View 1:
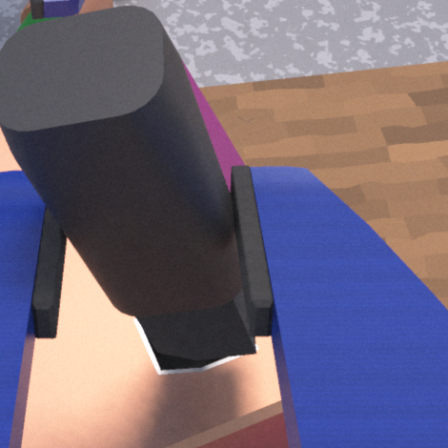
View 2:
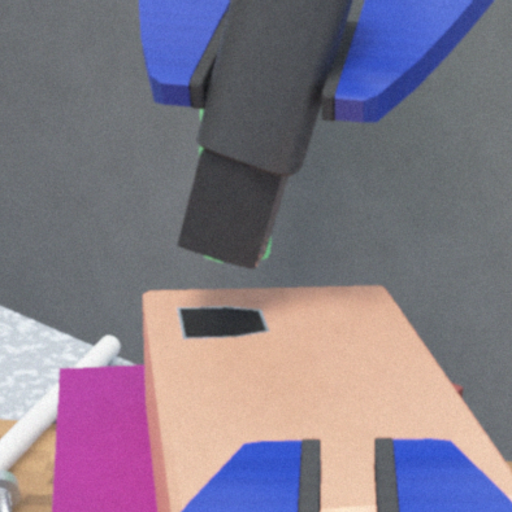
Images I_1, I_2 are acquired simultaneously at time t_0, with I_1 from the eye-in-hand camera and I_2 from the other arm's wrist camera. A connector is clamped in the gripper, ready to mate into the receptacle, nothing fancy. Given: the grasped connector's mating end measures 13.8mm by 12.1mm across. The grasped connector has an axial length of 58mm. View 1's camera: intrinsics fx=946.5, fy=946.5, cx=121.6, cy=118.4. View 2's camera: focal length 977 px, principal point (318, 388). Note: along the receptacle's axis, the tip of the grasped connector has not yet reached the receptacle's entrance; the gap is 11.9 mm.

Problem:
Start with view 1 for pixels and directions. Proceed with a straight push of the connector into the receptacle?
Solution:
No. Tilt the connector's upper end 13° right and 4° to the far side, pivoting on its bottom. Turn it 22° counterclockwise, as seen from its upper end. Shift the connector 2 mm left and 4 mm to the far side. Then guide it straight in.

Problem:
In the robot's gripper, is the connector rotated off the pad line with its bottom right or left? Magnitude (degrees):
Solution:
14° right

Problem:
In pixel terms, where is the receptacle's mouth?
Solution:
(192, 328)

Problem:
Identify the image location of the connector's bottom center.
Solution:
(204, 319)

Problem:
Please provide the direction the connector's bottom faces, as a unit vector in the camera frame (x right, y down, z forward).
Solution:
[0.27, 0.57, 0.77]

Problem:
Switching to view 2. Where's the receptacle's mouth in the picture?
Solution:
(222, 321)

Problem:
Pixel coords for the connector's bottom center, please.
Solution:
(223, 250)

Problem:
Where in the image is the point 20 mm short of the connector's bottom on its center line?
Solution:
(252, 142)

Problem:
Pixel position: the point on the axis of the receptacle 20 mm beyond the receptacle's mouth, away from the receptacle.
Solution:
(224, 215)

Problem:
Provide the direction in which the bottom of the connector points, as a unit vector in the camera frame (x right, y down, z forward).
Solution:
[-0.30, 0.85, 0.44]

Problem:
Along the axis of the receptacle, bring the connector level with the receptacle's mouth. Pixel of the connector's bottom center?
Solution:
(222, 311)

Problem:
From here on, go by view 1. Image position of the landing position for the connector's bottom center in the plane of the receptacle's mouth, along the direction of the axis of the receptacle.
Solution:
(202, 356)
